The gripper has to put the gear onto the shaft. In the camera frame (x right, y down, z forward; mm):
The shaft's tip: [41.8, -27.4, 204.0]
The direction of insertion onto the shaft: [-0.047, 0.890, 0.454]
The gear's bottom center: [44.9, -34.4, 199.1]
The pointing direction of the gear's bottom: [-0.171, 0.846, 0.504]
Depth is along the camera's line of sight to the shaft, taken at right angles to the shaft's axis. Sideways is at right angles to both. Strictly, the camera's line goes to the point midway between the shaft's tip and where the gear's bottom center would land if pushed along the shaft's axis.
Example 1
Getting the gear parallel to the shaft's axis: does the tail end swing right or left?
left

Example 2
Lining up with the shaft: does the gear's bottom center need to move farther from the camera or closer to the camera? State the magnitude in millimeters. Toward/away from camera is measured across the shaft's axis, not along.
0.5 mm farther

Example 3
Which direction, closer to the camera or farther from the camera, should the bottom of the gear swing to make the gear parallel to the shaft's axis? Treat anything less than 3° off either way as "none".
none

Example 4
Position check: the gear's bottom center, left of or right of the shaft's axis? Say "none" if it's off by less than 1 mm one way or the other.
right
